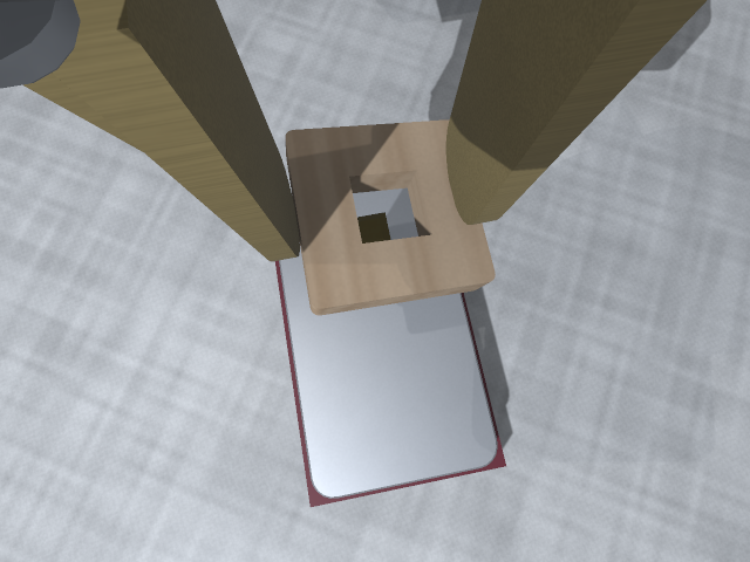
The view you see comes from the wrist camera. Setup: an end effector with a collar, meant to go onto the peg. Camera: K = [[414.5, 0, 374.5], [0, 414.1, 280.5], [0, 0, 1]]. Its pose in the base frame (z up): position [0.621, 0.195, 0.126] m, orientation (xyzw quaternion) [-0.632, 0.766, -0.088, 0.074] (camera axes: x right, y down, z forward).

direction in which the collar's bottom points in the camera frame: [-0.17, 0.25, 0.95]

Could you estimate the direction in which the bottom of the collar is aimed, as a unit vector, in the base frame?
[0.01, 0.18, -0.98]

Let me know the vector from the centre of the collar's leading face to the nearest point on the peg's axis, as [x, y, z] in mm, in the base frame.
[3.0, 2.3, 0.0]
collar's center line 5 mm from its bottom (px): (387, 210)
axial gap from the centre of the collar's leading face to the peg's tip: 12 mm

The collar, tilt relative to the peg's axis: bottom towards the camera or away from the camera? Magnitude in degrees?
towards, 1°
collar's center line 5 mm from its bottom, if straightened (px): (383, 211)

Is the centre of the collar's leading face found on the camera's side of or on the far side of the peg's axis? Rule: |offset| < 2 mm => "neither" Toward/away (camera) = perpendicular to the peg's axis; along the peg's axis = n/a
camera's side
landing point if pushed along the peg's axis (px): (382, 240)

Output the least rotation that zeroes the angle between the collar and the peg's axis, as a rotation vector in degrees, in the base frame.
[-10, 1, 0]

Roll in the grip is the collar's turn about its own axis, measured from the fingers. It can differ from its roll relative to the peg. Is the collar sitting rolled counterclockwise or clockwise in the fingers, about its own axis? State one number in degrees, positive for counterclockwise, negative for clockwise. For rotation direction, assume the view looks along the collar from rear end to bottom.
0
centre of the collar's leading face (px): (382, 220)

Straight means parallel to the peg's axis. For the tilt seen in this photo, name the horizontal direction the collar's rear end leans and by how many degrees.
Right, 10°

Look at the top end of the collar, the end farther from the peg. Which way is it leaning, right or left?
Right
